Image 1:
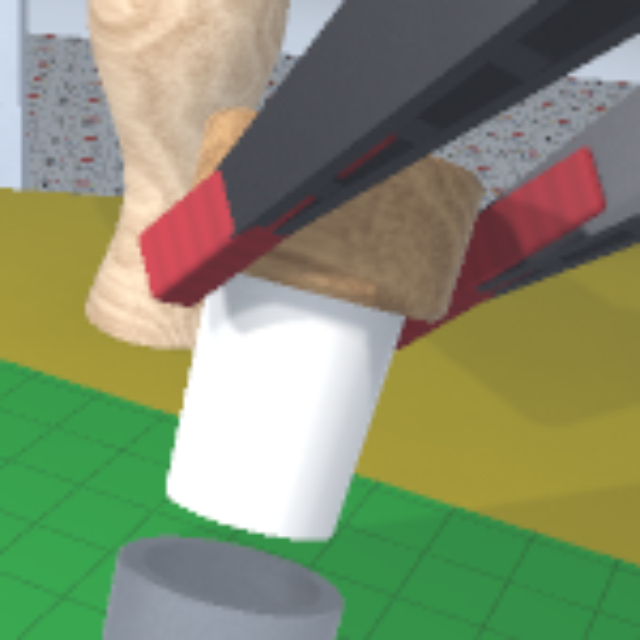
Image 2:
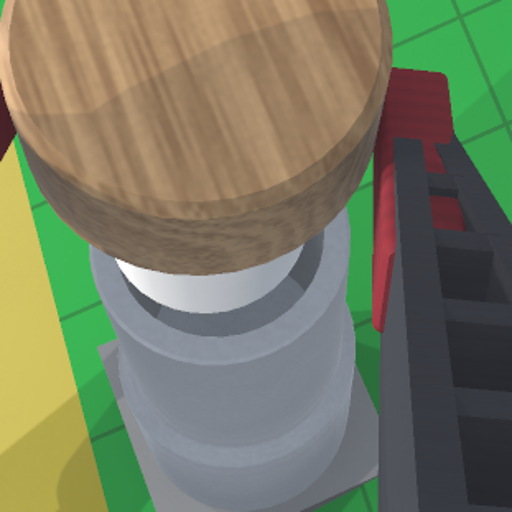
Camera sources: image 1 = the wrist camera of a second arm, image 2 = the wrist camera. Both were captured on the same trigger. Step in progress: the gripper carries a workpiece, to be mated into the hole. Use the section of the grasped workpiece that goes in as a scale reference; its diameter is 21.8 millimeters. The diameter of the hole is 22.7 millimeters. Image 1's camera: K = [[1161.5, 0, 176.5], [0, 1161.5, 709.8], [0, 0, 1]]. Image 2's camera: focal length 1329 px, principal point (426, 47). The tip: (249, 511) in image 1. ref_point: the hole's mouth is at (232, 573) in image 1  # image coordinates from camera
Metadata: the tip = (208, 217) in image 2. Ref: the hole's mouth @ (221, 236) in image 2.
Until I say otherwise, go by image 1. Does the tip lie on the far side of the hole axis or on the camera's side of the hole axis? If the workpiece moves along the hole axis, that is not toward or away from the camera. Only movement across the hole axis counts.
camera's side

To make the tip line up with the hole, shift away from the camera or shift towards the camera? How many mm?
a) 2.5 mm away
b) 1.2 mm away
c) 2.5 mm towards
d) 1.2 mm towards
b

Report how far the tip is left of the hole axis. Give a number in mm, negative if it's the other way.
-0.3

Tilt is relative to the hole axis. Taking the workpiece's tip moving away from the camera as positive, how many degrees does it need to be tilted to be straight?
2°

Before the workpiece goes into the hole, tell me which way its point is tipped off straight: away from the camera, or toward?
Toward
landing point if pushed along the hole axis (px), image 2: (213, 244)
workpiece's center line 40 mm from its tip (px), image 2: (199, 33)
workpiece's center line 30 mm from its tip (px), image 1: (320, 248)
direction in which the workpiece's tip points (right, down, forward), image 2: [-0.12, 0.47, 0.87]
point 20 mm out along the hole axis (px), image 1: (269, 411)
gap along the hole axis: 8.3 mm
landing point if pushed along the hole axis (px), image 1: (234, 576)

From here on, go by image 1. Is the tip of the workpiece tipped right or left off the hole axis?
left

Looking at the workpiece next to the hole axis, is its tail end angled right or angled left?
right
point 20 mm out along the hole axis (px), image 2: (209, 163)

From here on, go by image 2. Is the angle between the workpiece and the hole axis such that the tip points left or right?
left

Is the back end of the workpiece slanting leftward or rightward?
It slants rightward.
